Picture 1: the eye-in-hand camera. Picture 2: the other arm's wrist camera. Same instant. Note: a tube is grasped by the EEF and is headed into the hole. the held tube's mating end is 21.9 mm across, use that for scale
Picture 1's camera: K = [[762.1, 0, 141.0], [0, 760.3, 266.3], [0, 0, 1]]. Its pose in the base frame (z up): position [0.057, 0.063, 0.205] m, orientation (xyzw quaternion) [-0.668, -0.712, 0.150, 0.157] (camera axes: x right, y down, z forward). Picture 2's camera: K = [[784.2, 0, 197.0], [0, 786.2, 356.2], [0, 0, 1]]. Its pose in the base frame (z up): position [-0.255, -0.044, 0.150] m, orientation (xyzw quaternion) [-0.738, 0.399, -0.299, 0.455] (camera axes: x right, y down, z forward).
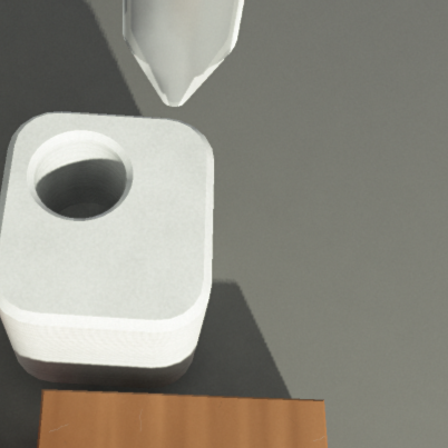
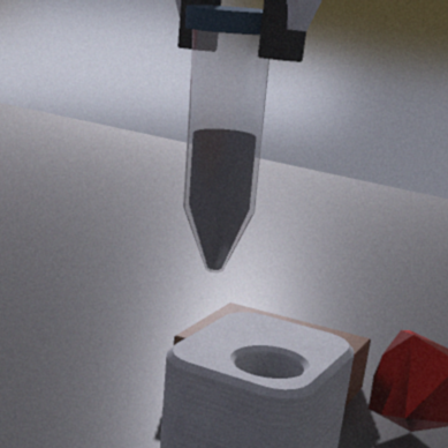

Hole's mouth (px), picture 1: [80, 174]
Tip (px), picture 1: [174, 96]
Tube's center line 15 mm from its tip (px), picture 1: [178, 45]
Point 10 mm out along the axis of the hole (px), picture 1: [77, 151]
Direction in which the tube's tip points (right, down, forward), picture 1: [-0.02, 0.46, 0.89]
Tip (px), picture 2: [214, 269]
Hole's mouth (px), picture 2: [269, 361]
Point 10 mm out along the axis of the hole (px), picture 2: [273, 332]
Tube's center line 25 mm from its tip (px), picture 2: [220, 191]
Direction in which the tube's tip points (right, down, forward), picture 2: [-0.06, 0.90, 0.44]
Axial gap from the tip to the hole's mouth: 26.9 mm
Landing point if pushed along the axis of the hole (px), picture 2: [207, 348]
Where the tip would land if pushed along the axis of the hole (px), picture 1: [167, 165]
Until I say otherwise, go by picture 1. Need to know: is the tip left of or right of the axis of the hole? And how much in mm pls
21.2 mm right
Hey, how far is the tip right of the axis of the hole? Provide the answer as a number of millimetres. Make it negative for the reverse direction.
+21.2
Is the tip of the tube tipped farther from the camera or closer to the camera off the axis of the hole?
Closer
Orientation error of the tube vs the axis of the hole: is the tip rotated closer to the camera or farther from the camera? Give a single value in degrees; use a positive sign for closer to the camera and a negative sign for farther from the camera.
+2
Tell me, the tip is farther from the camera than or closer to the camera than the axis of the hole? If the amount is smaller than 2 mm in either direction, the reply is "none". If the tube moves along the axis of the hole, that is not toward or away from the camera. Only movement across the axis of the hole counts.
Farther
